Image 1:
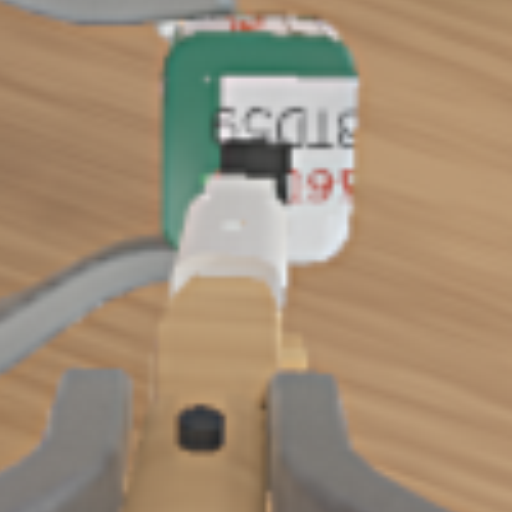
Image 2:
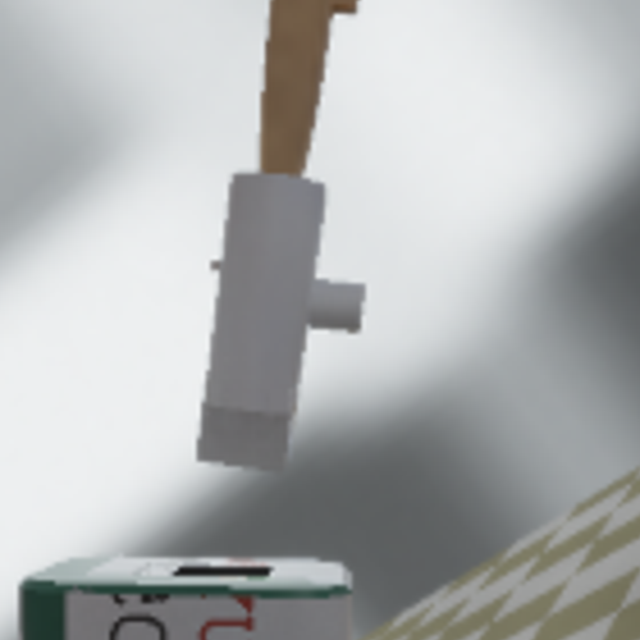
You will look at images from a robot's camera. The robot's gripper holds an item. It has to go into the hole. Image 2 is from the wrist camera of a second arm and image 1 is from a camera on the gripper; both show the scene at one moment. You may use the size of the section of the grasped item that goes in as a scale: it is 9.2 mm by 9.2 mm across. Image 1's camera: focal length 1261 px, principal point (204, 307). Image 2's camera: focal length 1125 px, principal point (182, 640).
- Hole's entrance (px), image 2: (223, 571)
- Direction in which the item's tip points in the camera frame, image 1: [0.08, -0.44, 0.90]
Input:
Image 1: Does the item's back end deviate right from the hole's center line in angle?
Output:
No
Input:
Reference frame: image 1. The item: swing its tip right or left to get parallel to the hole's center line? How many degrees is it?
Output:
Left, 4.3°
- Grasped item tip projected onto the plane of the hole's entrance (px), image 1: (238, 187)
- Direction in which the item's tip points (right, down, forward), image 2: [-0.12, 0.96, 0.26]
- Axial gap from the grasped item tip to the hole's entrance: 1.18 cm
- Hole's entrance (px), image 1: (255, 173)
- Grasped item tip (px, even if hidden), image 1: (239, 207)
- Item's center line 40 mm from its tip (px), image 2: (297, 51)
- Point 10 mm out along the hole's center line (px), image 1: (257, 189)
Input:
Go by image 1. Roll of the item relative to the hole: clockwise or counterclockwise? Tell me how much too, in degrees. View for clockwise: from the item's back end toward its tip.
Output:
0.0°
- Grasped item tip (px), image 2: (243, 463)
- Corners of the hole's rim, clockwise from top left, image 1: (221, 138), (292, 140), (288, 208), (219, 206)
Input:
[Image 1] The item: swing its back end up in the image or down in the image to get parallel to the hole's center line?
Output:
Up
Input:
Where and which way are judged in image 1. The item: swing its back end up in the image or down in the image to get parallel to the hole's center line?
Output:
Up
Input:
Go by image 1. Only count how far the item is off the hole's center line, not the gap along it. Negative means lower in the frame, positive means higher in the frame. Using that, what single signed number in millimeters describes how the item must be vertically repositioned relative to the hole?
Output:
+2.1 mm
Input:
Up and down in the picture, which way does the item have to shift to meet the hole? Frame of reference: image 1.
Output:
Up
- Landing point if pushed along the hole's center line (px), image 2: (241, 574)
